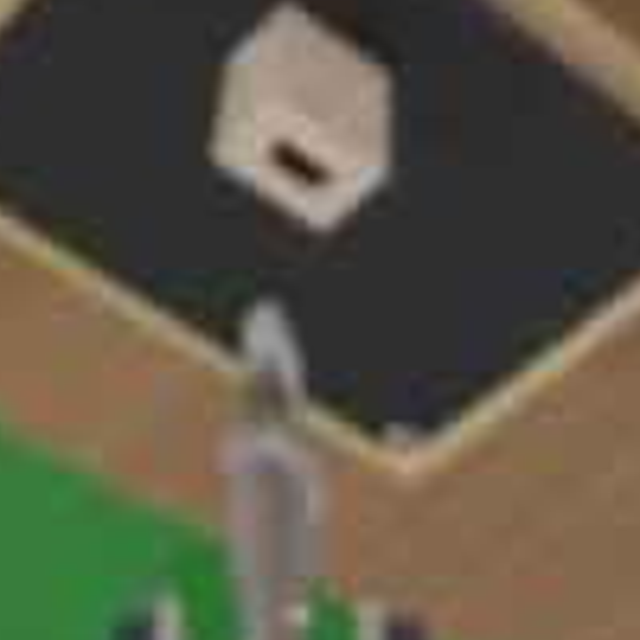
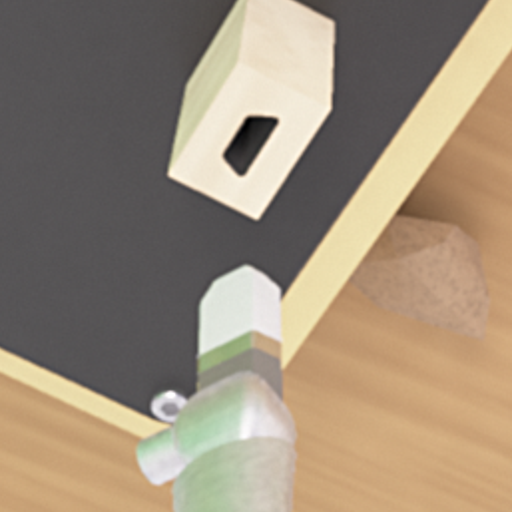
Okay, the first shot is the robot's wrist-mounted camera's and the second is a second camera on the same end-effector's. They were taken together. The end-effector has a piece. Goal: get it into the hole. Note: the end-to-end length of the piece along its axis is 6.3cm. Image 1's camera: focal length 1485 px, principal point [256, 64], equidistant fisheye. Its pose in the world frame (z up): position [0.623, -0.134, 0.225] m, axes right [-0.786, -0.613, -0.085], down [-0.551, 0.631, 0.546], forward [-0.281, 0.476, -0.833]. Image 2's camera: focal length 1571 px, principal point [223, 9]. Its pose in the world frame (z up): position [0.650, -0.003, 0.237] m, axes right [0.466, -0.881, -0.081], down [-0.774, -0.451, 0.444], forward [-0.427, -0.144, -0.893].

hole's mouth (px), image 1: [299, 166]
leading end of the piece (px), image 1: [271, 320]
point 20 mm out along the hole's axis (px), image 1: [288, 270]
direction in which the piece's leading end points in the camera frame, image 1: [0.01, -0.50, 0.87]
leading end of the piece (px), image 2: [235, 280]
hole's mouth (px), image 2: [248, 142]
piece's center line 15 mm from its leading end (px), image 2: [234, 382]
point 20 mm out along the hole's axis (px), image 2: [235, 237]
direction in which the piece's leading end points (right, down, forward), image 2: [0.01, -0.50, 0.87]
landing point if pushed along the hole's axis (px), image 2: [253, 132]
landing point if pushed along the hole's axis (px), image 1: [289, 160]
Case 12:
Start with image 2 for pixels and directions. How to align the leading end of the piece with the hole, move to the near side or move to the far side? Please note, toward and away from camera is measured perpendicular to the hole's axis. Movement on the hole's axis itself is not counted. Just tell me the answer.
far side
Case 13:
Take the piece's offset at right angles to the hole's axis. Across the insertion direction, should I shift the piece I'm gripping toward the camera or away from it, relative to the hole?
I should shift it away from the camera.
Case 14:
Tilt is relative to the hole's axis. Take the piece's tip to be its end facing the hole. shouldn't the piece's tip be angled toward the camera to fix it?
no
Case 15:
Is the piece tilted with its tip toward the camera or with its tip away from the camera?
It's tilted 3° with its tip toward the camera.
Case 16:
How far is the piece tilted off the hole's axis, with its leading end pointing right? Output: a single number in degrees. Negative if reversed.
-4
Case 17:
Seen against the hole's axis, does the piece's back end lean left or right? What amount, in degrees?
4 degrees right
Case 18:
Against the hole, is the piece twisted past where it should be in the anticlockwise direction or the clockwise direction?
clockwise
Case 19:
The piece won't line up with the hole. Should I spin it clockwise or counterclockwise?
Spin it 29° counterclockwise.
